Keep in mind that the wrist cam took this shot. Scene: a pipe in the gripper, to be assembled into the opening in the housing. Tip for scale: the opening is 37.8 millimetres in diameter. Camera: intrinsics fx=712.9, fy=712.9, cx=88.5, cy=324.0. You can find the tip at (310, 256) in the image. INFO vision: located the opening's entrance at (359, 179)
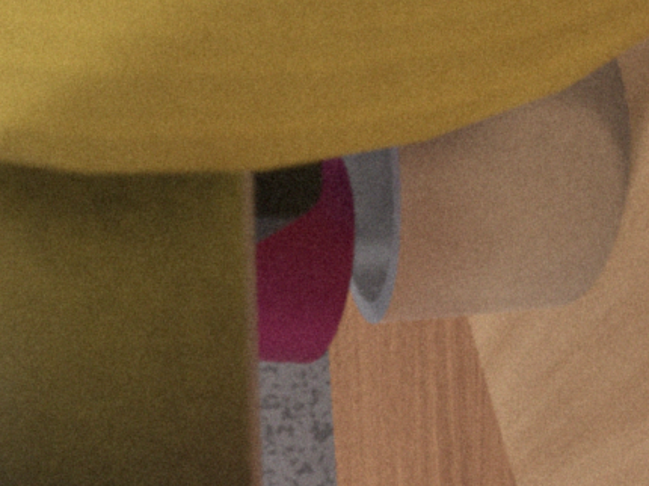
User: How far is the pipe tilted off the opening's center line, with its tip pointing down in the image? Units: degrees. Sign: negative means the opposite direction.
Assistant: 10

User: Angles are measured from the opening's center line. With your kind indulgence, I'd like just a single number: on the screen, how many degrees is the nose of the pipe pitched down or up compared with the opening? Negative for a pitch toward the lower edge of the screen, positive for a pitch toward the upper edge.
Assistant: -10°

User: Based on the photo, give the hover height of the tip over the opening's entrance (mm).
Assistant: 8.0 mm

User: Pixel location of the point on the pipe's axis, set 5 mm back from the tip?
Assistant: (279, 254)

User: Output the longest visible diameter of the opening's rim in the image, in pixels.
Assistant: 253 px

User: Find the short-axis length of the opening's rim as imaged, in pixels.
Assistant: 57 px

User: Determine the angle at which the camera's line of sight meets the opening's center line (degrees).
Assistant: 78 degrees

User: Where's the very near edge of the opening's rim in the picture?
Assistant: (392, 168)

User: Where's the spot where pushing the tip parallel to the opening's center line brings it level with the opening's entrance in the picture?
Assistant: (364, 251)

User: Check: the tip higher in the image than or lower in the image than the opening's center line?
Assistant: lower

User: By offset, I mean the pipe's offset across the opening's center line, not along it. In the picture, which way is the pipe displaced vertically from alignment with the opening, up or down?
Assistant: Down

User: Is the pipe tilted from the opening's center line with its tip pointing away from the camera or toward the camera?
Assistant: away

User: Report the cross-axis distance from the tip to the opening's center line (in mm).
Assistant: 10.9 mm
